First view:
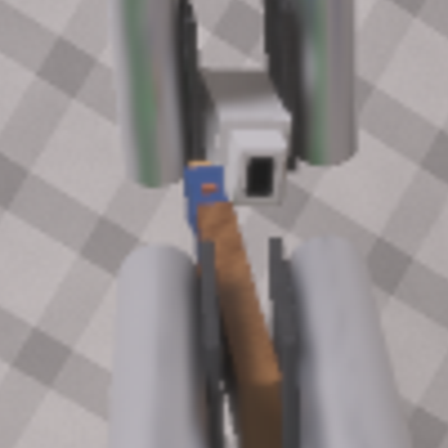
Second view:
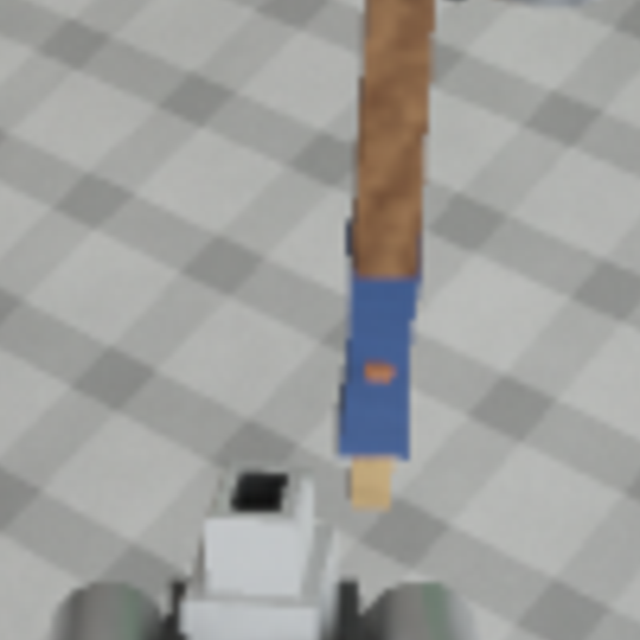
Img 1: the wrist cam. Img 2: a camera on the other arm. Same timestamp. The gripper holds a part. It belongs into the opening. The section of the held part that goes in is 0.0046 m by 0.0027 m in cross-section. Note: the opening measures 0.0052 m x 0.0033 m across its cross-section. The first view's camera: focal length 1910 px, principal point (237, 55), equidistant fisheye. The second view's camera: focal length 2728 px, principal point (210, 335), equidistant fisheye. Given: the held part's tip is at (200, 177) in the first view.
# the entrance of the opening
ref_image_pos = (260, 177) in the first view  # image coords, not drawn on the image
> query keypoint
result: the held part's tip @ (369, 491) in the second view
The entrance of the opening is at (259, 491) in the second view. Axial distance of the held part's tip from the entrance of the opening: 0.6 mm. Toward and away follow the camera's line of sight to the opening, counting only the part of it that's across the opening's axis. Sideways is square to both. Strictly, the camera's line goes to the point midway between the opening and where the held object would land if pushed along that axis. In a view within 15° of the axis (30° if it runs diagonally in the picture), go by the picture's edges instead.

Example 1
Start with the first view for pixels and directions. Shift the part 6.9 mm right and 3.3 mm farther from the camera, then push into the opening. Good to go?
No. Tilt the part's back end 3 degrees right, pivoting on its tip. Roll it 7 degrees clockwise, as seen from its back end. Then make that move, and push it straight in.
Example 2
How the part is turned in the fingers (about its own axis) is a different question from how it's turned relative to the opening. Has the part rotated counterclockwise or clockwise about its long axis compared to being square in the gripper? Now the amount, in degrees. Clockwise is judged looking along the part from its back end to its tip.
Hard to tell from this view: somewhere between 8 degrees clockwise and 24 degrees counterclockwise. I'd look again from closer, or from another side.
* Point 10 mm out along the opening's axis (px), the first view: (274, 210)
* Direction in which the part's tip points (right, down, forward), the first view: [-0.11, -0.33, 0.94]
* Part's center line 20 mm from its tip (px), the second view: (385, 226)
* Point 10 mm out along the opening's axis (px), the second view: (256, 362)
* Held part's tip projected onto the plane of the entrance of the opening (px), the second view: (369, 498)
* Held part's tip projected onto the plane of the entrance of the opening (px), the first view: (200, 175)
